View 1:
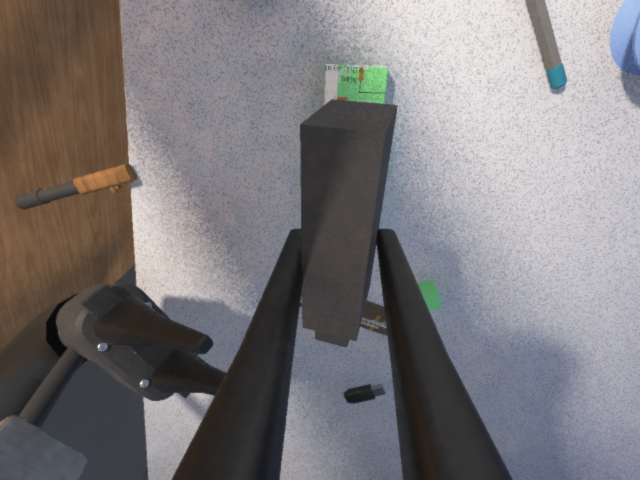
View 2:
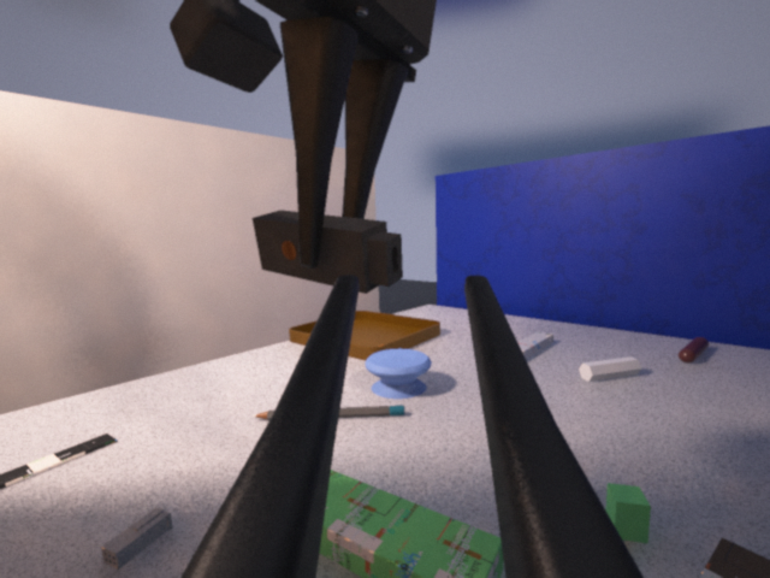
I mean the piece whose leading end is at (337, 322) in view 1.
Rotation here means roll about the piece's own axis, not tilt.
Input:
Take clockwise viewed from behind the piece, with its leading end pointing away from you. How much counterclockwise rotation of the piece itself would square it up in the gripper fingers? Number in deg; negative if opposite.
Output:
13
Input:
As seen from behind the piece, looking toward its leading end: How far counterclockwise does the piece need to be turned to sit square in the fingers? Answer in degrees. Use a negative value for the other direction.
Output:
13
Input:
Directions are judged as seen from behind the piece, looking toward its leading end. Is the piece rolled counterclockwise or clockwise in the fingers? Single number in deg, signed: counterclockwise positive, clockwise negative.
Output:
-13
